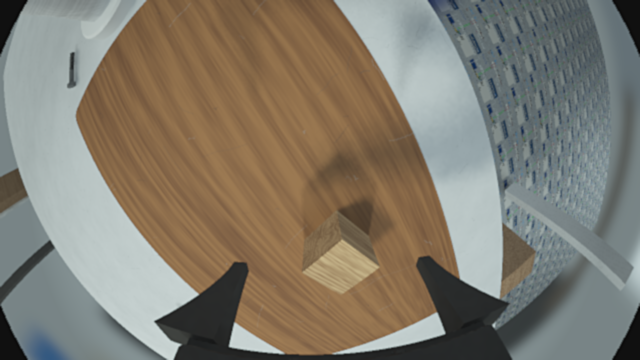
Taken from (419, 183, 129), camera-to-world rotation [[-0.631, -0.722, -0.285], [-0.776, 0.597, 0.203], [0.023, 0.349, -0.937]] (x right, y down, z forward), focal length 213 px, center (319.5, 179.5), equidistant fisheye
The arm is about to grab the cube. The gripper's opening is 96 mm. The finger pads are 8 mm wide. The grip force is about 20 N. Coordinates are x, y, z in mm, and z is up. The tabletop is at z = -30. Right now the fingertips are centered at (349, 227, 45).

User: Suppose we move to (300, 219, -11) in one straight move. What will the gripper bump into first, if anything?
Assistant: The cube

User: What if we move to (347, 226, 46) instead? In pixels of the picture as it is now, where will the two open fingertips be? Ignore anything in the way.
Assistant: (250, 269) and (421, 262)

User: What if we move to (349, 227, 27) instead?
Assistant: (255, 246) and (406, 242)

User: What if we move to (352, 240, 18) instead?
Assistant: (242, 244) and (383, 243)

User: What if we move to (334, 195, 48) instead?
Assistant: (308, 261) and (469, 245)

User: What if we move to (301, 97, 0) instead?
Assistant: (444, 165) and (518, 167)

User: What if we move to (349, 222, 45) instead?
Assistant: (253, 262) and (424, 255)
